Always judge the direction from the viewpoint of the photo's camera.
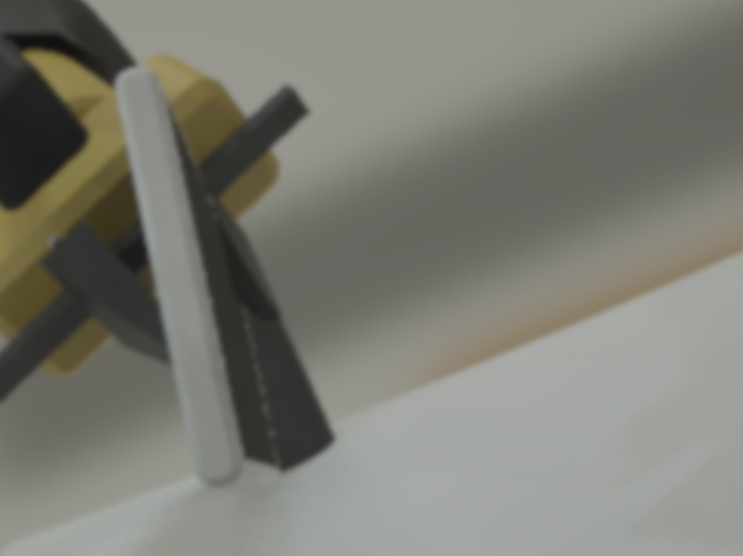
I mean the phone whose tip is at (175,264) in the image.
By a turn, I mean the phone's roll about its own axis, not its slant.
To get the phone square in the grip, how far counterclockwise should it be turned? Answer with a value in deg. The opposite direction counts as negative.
31
